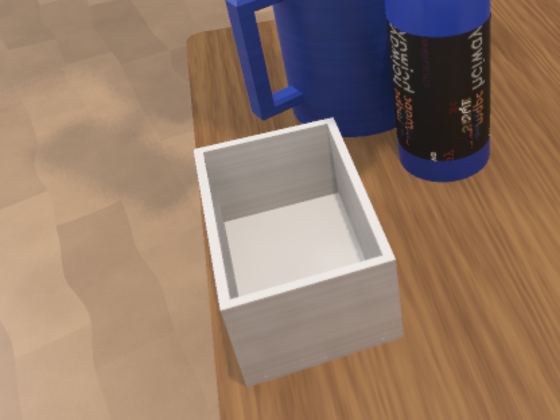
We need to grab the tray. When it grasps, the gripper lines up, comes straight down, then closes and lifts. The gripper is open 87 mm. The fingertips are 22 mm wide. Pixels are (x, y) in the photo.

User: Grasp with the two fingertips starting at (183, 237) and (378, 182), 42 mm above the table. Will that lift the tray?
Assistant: Yes.
